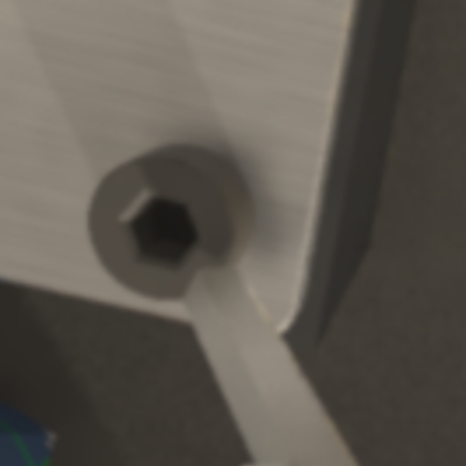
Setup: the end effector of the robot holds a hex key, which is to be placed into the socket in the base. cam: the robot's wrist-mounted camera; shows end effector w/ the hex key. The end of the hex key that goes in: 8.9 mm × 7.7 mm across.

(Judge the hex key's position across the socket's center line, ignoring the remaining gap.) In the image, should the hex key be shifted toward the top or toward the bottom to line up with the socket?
Toward the top

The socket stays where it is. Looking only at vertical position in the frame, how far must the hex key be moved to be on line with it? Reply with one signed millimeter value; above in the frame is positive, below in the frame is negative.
+7.5 mm
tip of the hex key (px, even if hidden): x=218, y=295

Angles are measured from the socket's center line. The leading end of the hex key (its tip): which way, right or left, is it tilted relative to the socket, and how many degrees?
Left, 22°
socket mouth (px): x=161, y=231

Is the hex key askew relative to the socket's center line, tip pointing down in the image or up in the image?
up

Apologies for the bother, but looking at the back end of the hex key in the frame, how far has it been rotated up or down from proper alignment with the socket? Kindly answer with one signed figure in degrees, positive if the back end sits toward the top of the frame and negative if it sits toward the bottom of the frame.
-6°
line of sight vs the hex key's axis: 21°
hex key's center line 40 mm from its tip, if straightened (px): x=120, y=394
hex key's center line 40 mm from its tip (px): x=284, y=422

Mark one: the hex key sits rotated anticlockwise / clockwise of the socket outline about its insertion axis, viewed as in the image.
anticlockwise
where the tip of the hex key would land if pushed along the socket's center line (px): x=225, y=288
